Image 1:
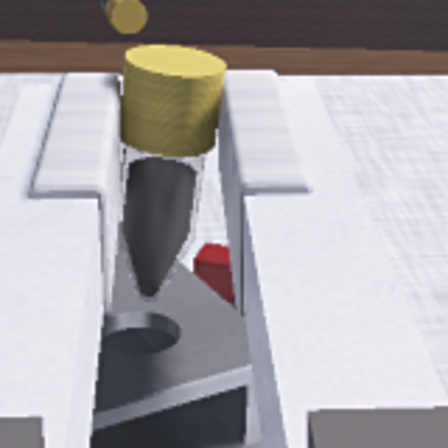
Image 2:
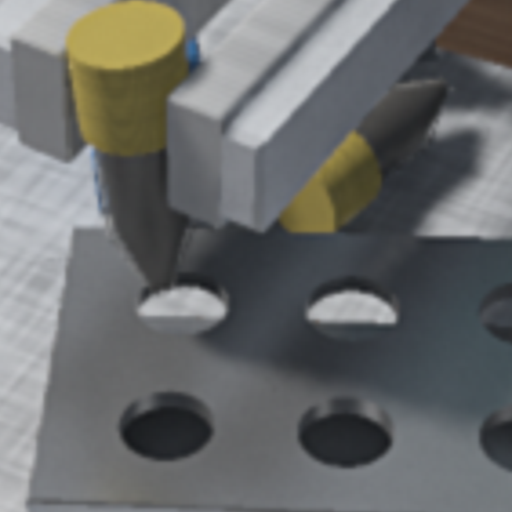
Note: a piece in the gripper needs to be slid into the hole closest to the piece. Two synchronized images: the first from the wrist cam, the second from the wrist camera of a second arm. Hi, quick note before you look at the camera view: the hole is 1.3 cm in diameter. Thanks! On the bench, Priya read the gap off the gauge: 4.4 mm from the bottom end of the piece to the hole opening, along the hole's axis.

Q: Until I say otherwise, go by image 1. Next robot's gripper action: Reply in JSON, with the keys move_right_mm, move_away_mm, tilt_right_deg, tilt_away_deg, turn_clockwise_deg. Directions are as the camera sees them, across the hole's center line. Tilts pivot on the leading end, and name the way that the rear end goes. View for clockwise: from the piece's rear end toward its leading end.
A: {"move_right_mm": -1.2, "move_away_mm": -3.2, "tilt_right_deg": -5, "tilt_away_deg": 0, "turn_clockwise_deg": 0}
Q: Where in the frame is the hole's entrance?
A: [139, 332]
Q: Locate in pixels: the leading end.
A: [147, 297]
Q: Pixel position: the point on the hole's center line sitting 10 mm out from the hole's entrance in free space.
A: [139, 274]
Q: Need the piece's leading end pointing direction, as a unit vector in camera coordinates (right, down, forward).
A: [-0.12, 0.93, 0.35]
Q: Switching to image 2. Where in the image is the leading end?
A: [161, 289]
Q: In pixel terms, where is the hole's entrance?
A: [181, 303]
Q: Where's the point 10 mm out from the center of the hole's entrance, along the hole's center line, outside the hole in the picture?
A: [179, 246]
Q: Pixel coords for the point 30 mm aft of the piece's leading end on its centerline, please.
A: [133, 98]
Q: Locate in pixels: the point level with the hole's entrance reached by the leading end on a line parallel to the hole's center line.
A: [162, 314]
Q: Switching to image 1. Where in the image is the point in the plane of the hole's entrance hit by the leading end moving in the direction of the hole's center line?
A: [147, 321]
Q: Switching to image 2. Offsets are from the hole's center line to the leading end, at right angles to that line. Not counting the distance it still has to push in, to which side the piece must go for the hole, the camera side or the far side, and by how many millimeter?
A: To the far side, 2.1 mm.
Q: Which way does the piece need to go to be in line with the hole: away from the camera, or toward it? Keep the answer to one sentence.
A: It needs to go away from the camera.
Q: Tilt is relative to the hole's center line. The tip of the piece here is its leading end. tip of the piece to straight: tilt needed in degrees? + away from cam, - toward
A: +3°
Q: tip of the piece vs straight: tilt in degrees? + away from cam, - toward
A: -3°
